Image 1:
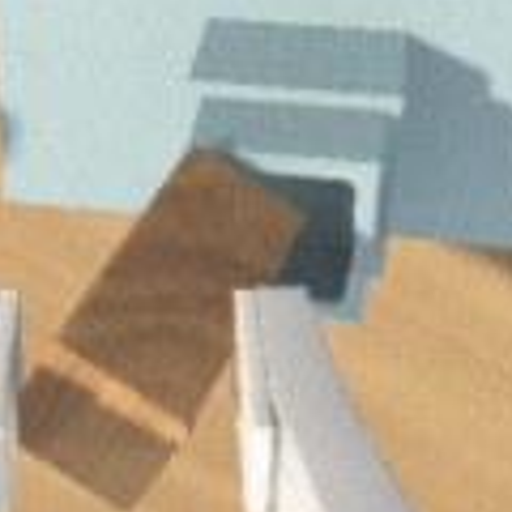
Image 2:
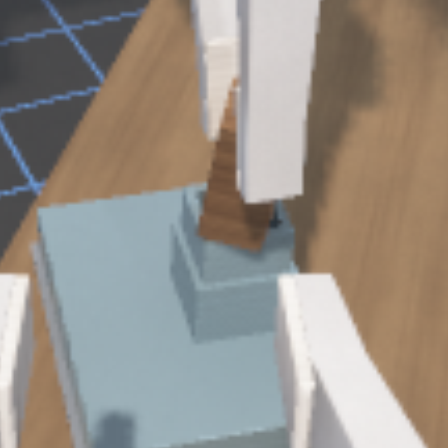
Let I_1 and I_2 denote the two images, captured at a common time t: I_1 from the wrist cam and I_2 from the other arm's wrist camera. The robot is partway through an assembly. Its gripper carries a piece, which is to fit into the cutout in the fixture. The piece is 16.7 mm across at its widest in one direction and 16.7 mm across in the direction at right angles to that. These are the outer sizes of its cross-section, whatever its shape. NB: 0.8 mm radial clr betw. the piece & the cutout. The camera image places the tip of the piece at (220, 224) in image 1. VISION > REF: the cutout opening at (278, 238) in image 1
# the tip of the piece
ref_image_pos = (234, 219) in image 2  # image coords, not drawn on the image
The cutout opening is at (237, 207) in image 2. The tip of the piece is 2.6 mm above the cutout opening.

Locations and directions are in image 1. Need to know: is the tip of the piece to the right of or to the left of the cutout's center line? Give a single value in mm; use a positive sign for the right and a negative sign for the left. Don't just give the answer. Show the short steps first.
Leading end at (220, 224), cutout at (278, 238)
Gap along the axis ≈ 2.6 mm
Pushed straight in, it lands at (222, 213)
Its miss has a component of 59.5 px to the left
Scale that way ≈ 7.99 px/mm
Offset = 59.5 / 7.99 = 7.4 mm
So: -7.4
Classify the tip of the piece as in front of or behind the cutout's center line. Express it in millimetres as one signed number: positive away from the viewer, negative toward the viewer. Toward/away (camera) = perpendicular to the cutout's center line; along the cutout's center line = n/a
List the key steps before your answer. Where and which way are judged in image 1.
Image 1: leading end at (220, 224), cutout at (278, 238)
Image 2: leading end at (234, 219), cutout at (237, 207)
Let g be the gap along the axis, d the offset away from image 1's camera, and s the offset to the right in image 1
s ≈ -7.5 mm
In image 1 it looks -0.6 mm out along the axis: 0.54 g + 0.84 d + 0.03 s = -0.6
In image 2 it looks -3.0 mm out along the axis: 0.77 g + 0.13 d + 0.63 s = -3.0
Solving: g = 2.6 mm, d = -2.1 mm
So: -2.1
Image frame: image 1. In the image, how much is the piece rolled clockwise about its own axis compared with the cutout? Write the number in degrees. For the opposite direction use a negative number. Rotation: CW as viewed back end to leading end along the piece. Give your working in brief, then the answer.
Across its leading end, its midline runs from (163, 187) to (276, 260)
Matched to the cutout, that would run from (157, 210) to (284, 238)
So it's rolled about 26° clockwise
So: +26
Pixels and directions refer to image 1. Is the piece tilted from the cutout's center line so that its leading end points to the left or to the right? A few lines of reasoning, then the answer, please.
Leading end at (220, 224)
30 mm back along its center line: (127, 372)
If it were straight, that would be at (185, 372)
The difference has a component of 57.1 px to the left
At about 9.27 px/mm, that's 57.1 / 9.27 = 6.2 mm
Its back end leans asin(6.2 / 30) = 12° that way, so its leading end points to the right
So: right
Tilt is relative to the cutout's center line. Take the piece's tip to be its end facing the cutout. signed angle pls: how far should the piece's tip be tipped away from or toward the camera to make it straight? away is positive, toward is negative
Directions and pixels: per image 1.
+4°
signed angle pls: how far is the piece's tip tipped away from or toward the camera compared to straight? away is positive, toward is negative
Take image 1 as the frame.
-4°
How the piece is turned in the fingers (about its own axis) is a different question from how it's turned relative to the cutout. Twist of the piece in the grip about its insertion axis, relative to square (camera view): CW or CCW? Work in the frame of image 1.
CW
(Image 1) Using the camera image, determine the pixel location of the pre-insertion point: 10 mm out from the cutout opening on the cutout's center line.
(270, 283)
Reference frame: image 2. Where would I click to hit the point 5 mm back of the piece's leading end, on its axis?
(237, 206)
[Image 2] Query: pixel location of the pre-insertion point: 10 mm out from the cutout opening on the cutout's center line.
(240, 177)
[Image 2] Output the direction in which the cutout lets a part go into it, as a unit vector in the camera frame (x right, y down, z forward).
[-0.01, 0.74, 0.67]
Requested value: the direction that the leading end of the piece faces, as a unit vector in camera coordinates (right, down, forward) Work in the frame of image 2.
[-0.10, 0.59, 0.80]
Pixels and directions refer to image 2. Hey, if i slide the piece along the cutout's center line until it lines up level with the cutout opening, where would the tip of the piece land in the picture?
(234, 226)
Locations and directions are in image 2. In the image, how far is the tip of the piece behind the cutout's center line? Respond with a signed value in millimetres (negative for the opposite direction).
-7.7
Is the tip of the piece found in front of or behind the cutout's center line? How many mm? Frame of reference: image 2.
in front, 7.7 mm
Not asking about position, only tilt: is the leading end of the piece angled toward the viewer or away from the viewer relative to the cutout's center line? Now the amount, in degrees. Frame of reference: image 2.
away, 11°
